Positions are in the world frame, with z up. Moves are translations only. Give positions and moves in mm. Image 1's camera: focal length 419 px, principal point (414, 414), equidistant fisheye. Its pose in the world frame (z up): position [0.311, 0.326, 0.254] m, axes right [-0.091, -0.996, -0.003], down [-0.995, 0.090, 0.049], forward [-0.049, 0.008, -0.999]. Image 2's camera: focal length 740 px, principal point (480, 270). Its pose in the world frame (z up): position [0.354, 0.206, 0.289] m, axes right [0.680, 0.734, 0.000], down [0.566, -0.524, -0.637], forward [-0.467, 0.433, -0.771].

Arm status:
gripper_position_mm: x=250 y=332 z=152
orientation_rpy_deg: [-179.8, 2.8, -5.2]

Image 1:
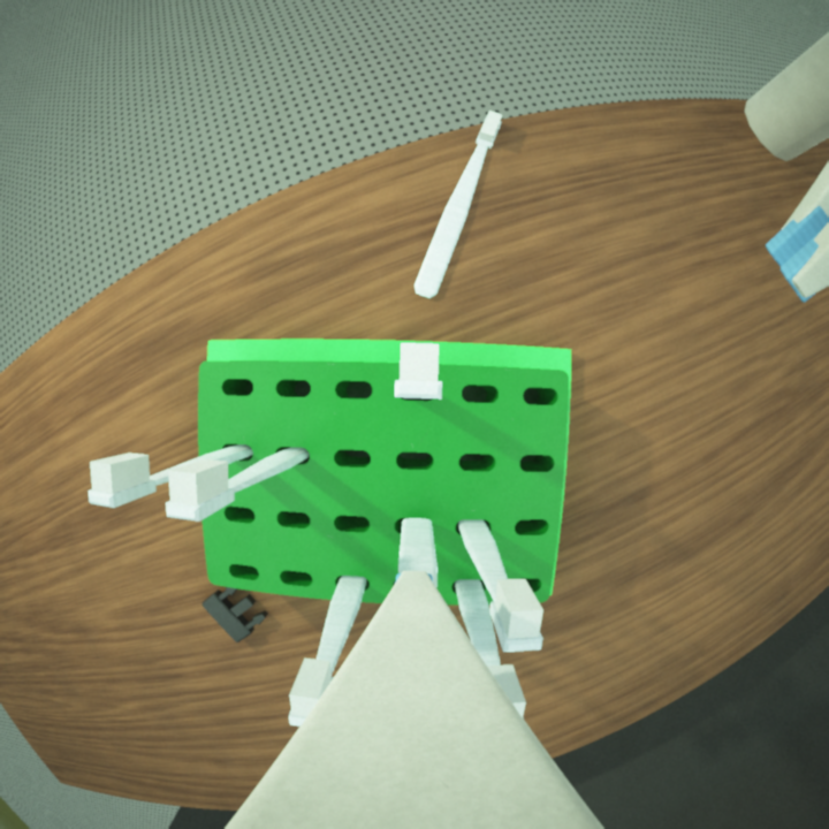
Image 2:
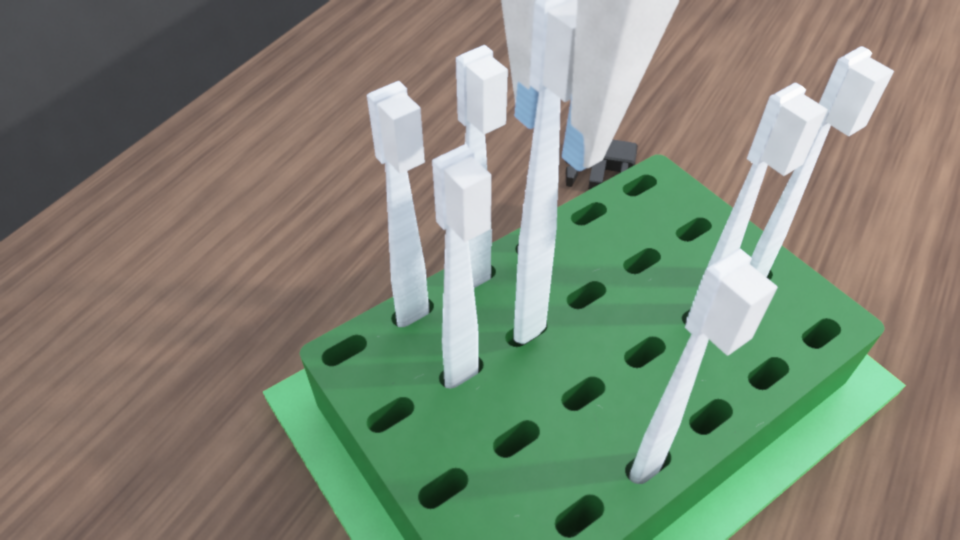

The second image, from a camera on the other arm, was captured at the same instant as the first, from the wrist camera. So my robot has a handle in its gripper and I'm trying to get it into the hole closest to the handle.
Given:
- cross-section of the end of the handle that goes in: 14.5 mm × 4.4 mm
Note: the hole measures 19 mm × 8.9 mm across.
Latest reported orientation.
[-179.8, 2.8, -5.2]
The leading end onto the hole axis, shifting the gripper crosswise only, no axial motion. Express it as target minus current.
x=-4 y=3 z=0
